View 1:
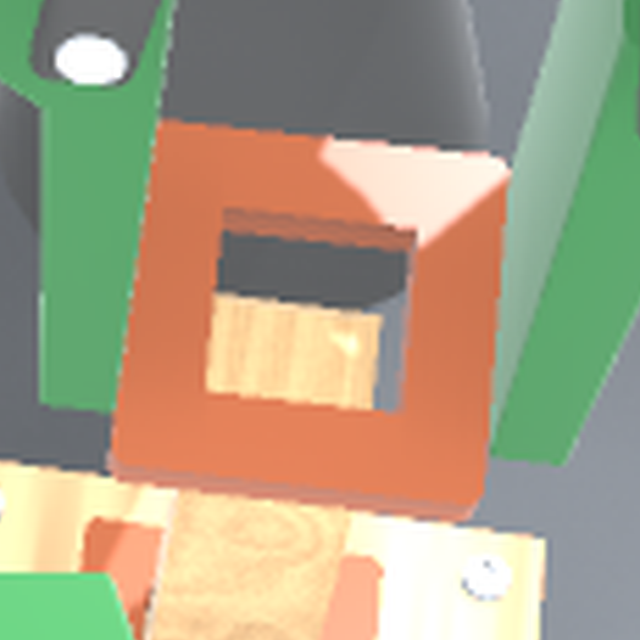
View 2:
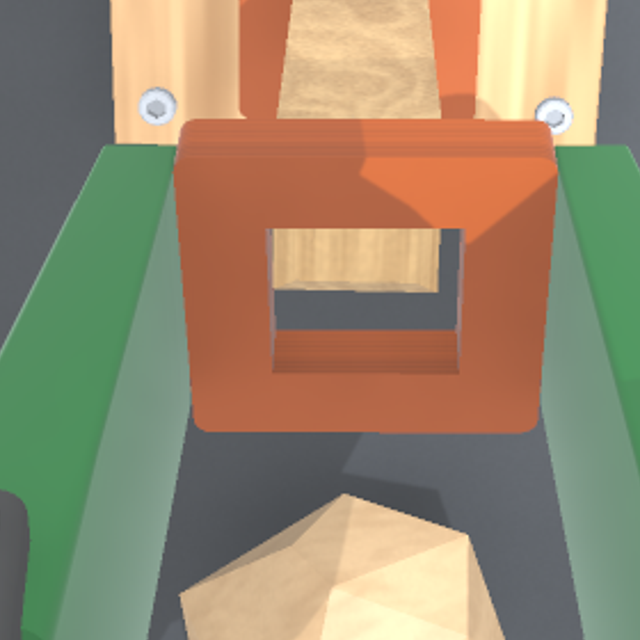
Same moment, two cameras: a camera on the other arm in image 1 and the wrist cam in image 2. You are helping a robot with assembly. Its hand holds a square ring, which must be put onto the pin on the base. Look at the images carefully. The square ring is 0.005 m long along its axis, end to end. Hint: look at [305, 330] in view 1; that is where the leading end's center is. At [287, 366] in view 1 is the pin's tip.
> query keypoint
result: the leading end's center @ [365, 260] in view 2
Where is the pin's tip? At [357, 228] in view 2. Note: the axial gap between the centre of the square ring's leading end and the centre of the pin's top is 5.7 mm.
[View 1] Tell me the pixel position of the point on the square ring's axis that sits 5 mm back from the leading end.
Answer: [311, 309]
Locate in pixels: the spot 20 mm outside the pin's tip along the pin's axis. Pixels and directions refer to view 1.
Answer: [317, 231]
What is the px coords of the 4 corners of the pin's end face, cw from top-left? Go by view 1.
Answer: [230, 303], [357, 320], [346, 431], [217, 413]
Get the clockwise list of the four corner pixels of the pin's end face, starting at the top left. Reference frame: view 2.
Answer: [296, 171], [420, 174], [415, 283], [295, 280]
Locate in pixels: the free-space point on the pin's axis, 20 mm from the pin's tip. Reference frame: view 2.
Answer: [355, 353]
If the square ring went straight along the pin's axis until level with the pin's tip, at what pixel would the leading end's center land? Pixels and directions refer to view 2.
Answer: [365, 228]
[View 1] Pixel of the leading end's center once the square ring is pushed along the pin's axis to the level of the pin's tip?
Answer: [296, 367]
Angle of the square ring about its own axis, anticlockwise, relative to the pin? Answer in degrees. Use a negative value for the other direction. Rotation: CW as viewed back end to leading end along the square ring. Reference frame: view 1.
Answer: 1
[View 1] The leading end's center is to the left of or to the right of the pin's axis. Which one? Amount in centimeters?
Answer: Right, 0.07 cm
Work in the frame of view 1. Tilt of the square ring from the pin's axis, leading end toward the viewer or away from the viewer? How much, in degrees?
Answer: Away, 12°
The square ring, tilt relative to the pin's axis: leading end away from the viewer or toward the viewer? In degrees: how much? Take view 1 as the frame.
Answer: Away, 12°
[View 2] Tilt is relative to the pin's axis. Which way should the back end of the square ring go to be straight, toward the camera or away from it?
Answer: Toward the camera, by 12°.
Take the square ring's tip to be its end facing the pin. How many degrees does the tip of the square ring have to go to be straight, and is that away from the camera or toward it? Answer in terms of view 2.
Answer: 12°, away from the camera
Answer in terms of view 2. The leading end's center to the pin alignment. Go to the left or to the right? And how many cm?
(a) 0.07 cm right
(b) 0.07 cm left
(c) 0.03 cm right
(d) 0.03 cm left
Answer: b
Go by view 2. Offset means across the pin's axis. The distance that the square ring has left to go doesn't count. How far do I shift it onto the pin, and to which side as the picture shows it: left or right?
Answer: 0.7 mm to the left
